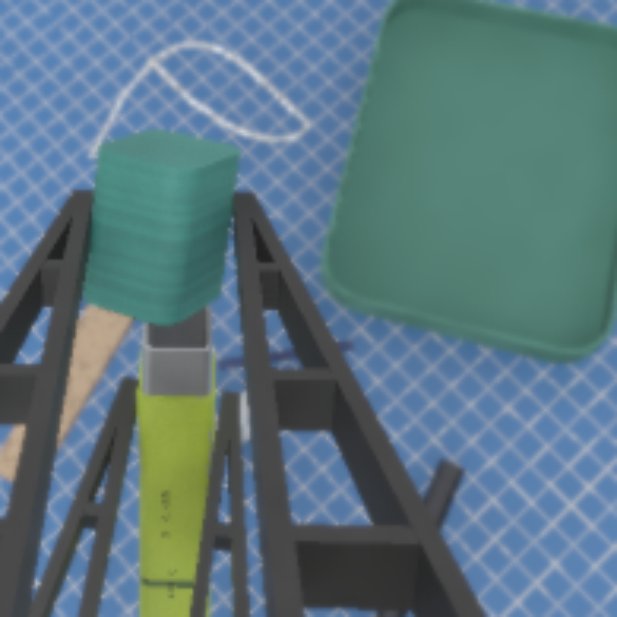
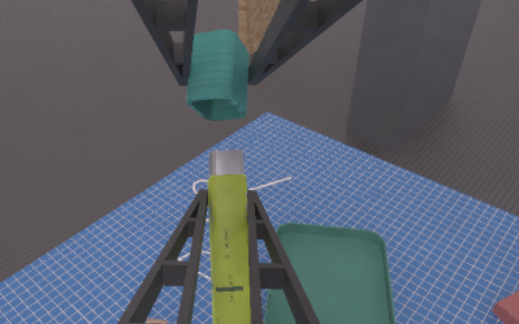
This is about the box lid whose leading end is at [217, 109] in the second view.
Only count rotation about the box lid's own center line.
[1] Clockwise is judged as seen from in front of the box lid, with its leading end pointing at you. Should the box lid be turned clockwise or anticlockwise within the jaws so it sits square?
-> Clockwise
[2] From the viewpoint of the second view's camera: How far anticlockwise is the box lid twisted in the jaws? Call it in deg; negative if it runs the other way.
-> 27
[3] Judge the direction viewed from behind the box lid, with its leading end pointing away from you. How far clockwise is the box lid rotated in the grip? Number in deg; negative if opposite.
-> 27
